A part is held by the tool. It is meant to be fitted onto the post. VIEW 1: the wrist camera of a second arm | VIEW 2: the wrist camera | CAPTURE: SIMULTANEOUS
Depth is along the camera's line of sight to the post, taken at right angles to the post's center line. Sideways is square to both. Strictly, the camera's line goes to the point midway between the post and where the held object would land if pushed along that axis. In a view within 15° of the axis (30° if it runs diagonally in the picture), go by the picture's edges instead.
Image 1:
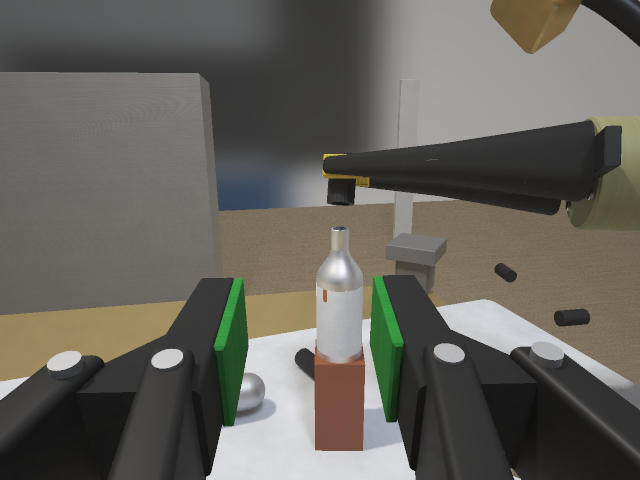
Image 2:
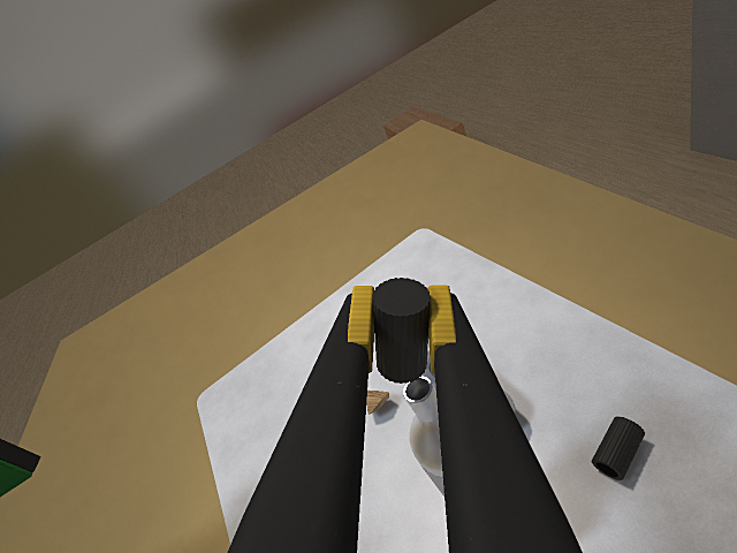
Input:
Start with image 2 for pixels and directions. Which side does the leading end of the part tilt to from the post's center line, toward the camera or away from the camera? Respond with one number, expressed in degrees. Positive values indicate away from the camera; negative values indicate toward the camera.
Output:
+8

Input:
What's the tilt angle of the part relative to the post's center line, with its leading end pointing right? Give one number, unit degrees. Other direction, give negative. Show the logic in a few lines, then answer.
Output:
Leading end at [401, 362]
20 mm back along its center line: [401, 316]
If it were straight, that would be at [375, 321]
The difference has a component of 23.9 px right
At about 3.54 px/mm, that's 23.9 / 3.54 = 6.8 mm
Its back end leans asin(6.8 / 20) = 20° that way, so its leading end points left
Final answer: -20
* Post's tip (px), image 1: [340, 228]
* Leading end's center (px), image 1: [340, 203]
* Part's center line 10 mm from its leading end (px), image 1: [341, 186]
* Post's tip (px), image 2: [417, 388]
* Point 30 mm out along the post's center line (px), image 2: [381, 331]
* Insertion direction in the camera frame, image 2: [0.41, 0.71, 0.57]
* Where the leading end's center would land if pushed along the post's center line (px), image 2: [417, 389]
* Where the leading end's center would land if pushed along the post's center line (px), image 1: [340, 228]
